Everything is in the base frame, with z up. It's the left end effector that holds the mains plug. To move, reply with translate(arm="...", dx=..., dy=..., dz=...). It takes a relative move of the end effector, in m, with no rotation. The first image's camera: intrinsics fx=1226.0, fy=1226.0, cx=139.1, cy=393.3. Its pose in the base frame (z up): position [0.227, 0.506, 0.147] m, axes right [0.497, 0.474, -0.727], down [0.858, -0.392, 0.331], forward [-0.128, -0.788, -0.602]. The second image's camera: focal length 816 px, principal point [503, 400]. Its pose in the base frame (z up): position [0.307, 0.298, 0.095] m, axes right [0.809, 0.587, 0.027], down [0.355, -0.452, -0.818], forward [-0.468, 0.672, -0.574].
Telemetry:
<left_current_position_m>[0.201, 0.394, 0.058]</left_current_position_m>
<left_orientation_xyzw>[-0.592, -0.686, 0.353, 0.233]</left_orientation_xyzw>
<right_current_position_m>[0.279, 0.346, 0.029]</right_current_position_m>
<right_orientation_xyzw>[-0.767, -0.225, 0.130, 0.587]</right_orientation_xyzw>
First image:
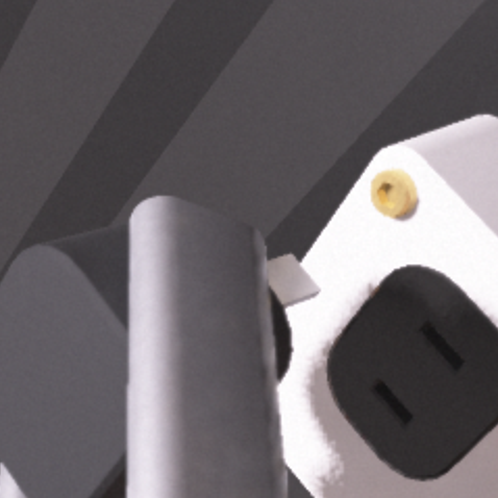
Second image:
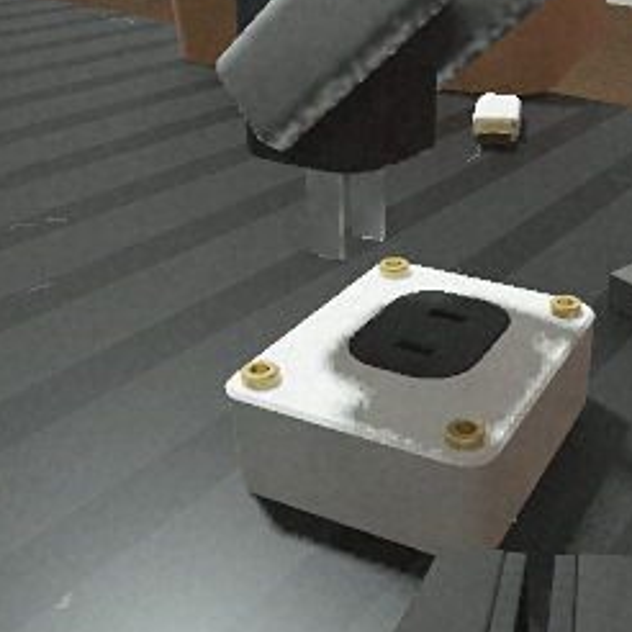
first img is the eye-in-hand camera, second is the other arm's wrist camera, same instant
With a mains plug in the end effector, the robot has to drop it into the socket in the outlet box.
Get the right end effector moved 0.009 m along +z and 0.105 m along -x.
translate(arm="right", dx=-0.105, dy=0.000, dz=0.009)
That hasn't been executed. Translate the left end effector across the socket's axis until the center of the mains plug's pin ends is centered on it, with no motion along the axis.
translate(arm="left", dx=0.017, dy=0.003, dz=0.000)
